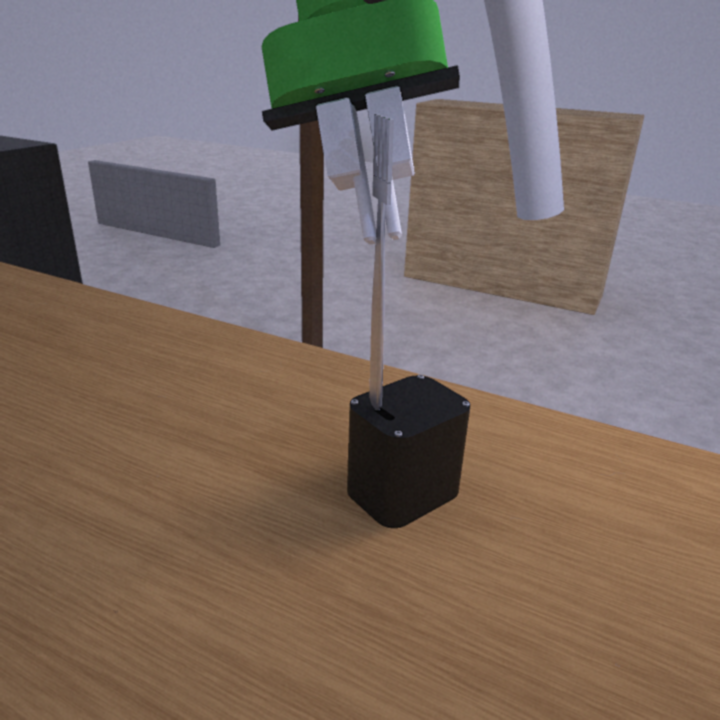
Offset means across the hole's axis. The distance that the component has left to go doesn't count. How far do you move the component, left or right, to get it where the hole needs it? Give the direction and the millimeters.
5.4 mm right
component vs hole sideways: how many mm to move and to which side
5.4 mm, right
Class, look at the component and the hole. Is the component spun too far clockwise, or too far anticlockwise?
clockwise
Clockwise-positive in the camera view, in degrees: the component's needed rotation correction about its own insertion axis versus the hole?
-17°
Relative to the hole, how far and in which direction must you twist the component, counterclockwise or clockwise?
Twist it 17° counterclockwise.
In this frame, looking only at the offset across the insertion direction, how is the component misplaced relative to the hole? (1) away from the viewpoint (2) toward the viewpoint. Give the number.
1
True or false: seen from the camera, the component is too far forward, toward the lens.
False
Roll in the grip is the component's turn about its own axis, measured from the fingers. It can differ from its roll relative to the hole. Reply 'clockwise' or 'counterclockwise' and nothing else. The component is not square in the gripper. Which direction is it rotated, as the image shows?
counterclockwise
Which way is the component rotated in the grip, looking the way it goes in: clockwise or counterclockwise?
counterclockwise
